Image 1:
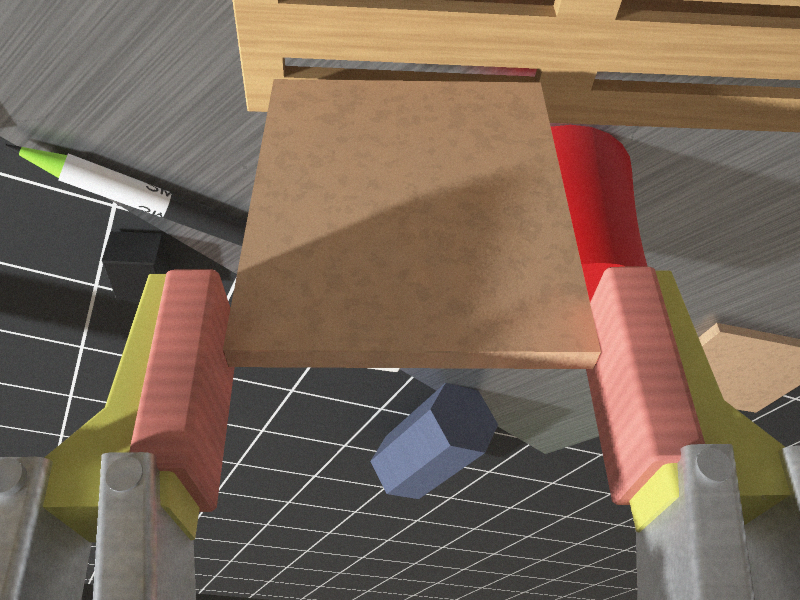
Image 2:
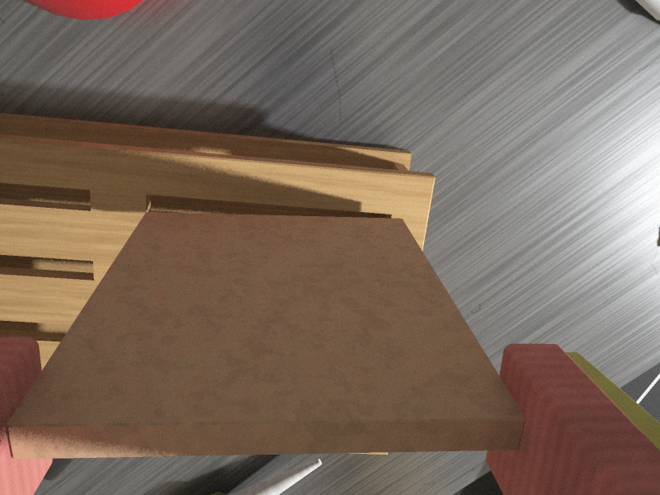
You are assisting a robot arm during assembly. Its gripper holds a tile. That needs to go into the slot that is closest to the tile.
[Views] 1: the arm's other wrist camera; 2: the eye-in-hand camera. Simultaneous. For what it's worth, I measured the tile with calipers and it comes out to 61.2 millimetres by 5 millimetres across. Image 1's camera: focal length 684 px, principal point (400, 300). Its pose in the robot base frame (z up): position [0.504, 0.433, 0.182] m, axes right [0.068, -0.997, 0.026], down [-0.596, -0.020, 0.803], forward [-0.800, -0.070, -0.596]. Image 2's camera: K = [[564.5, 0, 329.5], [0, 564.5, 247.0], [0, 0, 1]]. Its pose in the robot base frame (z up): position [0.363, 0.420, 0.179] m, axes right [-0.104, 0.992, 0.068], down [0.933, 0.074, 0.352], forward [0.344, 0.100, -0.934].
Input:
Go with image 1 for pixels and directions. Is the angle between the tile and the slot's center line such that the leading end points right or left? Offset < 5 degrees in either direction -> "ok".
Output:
ok
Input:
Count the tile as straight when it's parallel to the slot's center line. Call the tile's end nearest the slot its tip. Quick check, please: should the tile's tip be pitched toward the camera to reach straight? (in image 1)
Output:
Yes
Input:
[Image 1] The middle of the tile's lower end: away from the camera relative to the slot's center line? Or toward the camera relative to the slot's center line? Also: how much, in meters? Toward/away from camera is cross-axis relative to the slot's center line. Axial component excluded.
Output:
Toward, 0.0004 m
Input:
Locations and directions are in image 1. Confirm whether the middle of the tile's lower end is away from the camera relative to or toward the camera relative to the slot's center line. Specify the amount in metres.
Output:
Toward, 0.0004 m
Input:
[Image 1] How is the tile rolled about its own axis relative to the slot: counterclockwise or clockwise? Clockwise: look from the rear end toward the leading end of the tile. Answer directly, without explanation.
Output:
Counterclockwise
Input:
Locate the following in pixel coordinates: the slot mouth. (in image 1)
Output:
(413, 73)
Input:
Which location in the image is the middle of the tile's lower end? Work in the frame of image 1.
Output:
(407, 89)
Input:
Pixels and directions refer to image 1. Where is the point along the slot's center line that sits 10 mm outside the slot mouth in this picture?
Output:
(414, 99)
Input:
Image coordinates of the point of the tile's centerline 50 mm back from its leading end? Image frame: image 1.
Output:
(410, 248)
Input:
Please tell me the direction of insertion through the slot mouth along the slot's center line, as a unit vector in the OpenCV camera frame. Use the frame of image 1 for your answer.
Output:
[-0.03, -0.80, 0.60]
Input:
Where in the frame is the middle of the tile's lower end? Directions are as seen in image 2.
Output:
(276, 224)
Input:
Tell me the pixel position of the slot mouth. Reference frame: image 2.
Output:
(270, 214)
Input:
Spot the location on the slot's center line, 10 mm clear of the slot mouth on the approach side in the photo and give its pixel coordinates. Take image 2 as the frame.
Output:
(269, 227)
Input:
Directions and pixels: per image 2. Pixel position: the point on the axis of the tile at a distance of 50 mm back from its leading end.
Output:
(277, 331)
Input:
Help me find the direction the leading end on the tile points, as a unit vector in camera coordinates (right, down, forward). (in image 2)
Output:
[-0.09, -0.38, 0.92]
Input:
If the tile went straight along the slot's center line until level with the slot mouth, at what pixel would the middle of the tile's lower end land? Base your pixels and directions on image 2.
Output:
(277, 216)
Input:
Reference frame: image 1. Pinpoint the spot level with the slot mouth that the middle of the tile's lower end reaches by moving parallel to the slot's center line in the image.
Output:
(406, 71)
